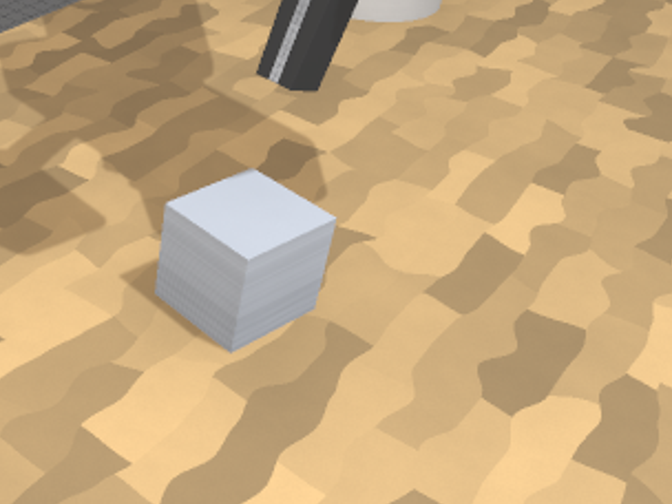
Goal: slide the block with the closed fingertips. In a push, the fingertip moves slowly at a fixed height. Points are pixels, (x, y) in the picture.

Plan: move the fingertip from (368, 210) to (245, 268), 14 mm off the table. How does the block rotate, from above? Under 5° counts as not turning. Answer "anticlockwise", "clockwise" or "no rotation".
no rotation
